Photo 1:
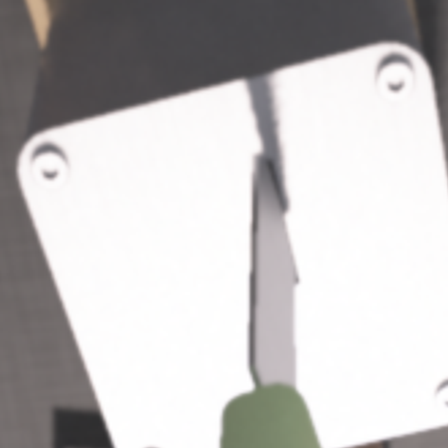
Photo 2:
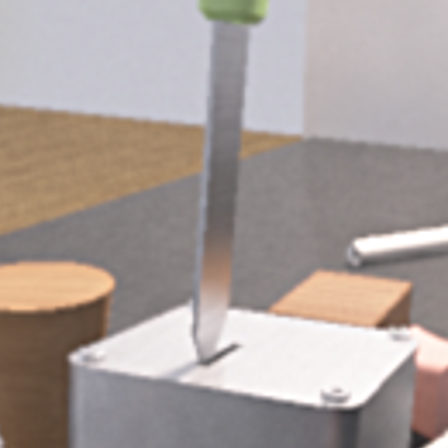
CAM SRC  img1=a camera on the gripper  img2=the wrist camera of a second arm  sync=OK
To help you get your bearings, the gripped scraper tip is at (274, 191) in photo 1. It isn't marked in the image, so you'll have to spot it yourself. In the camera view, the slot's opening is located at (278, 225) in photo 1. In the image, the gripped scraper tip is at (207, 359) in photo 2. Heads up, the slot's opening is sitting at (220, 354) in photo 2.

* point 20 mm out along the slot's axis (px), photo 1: (283, 282)
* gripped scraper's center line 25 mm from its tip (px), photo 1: (274, 261)
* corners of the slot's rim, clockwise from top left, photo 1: (252, 163), (272, 158), (302, 284), (284, 288)
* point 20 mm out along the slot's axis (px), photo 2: (224, 270)
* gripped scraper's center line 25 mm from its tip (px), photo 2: (215, 251)
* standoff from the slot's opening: 0 mm
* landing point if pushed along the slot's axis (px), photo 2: (207, 360)
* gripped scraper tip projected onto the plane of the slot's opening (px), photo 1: (274, 190)

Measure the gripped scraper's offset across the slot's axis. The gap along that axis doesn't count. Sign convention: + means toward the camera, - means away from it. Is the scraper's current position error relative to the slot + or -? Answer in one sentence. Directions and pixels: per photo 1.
The error is +.

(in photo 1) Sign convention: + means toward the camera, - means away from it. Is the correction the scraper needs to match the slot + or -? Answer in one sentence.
The correction is -.

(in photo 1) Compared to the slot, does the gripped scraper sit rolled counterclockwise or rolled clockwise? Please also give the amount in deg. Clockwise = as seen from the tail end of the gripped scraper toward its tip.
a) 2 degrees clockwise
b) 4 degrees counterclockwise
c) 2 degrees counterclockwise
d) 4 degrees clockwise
b

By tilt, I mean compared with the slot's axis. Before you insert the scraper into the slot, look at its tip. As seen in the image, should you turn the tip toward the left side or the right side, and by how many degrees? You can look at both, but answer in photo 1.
The left side, 2 degrees

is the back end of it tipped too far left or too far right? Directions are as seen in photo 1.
left

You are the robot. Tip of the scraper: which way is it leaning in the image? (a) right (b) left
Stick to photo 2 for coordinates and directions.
b
